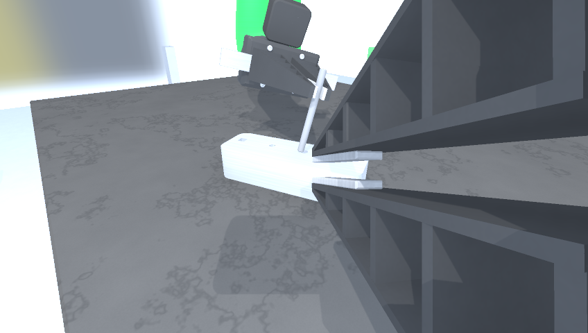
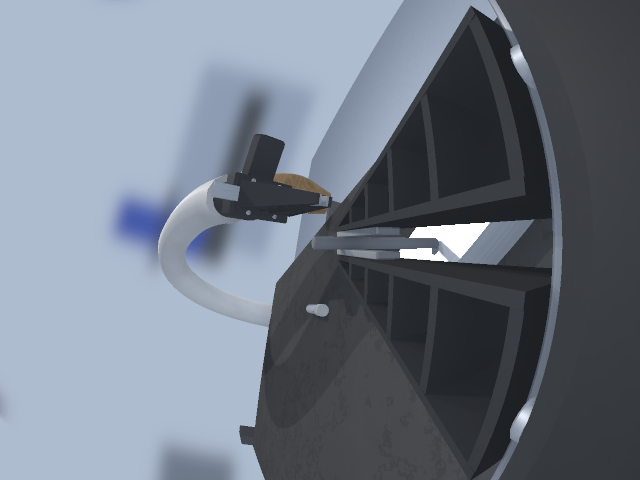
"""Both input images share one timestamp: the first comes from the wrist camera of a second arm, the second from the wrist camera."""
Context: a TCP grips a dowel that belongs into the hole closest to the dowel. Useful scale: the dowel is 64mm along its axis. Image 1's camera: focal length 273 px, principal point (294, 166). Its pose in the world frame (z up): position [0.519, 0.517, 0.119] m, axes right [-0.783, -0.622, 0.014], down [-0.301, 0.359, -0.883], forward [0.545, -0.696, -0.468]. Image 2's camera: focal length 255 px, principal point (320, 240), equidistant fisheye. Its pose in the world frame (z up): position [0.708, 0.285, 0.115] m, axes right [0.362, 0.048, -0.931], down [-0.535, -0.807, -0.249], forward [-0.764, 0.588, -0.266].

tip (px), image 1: (300, 151)
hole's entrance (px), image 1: (304, 151)
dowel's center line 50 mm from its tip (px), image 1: (318, 88)
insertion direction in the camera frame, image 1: [-0.01, 0.88, 0.47]
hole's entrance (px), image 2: (435, 249)
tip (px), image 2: (436, 243)
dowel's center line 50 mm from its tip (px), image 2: (345, 243)
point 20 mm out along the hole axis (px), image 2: (404, 239)
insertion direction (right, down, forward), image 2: [0.93, 0.25, 0.27]
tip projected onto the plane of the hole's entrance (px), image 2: (437, 243)
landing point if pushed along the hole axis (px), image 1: (300, 151)
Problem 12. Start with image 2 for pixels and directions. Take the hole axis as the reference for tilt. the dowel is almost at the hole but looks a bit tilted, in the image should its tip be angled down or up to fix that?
its tip should be angled down.
